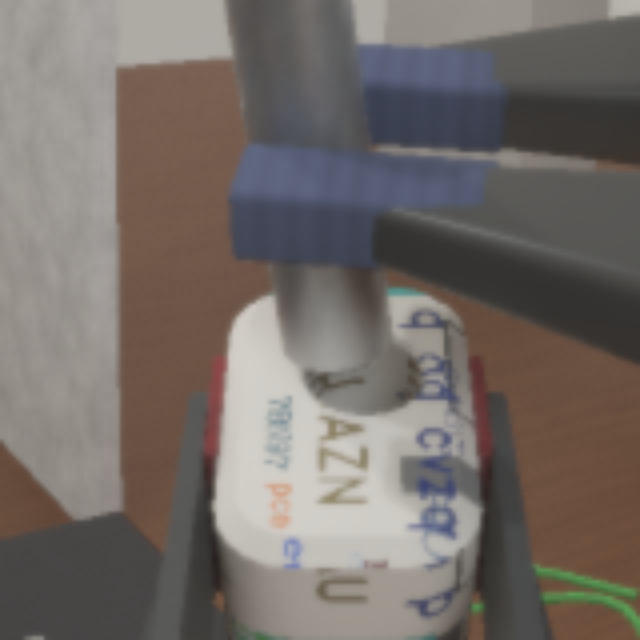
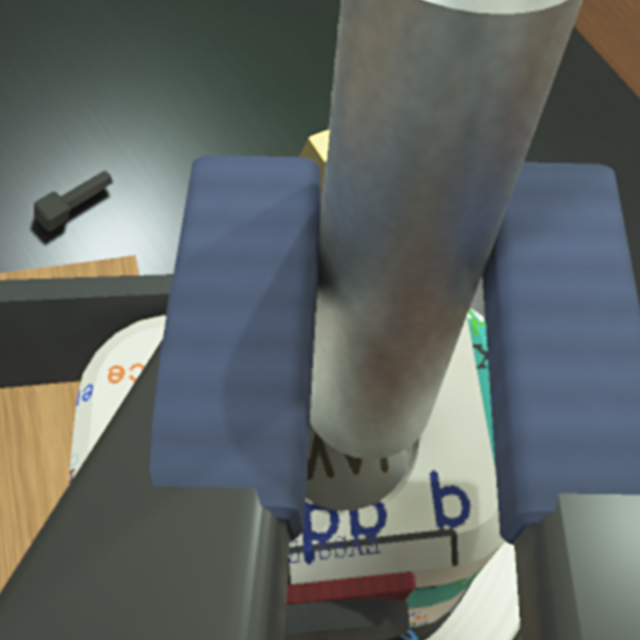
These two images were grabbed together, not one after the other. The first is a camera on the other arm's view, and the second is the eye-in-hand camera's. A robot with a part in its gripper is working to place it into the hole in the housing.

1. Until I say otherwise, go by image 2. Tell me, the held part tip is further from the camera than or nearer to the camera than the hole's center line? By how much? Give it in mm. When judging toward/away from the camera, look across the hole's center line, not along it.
further, 3 mm
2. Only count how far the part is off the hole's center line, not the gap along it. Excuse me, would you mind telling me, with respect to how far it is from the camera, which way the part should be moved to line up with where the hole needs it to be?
Nearer the camera
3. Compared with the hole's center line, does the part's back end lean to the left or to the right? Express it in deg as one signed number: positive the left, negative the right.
-5
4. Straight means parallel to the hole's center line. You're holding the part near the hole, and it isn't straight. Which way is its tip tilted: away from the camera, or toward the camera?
toward
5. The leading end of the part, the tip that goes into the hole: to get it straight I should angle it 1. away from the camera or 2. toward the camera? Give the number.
1
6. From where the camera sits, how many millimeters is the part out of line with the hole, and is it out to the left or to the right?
2 mm, to the right
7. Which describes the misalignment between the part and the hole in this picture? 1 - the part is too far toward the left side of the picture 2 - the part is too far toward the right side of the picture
2
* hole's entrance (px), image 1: (364, 371)
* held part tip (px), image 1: (338, 347)
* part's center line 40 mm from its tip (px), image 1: (290, 16)
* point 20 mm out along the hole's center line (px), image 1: (366, 226)
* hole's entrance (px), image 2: (346, 438)
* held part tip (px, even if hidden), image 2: (367, 400)
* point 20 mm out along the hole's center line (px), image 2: (344, 362)
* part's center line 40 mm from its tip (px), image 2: (433, 109)
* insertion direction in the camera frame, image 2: [-0.02, 0.57, 0.82]
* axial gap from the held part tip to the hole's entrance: 2 mm
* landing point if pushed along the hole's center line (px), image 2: (367, 406)
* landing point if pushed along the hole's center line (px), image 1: (338, 358)
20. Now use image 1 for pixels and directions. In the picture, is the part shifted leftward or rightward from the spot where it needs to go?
It's shifted leftward.
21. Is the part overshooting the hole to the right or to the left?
left
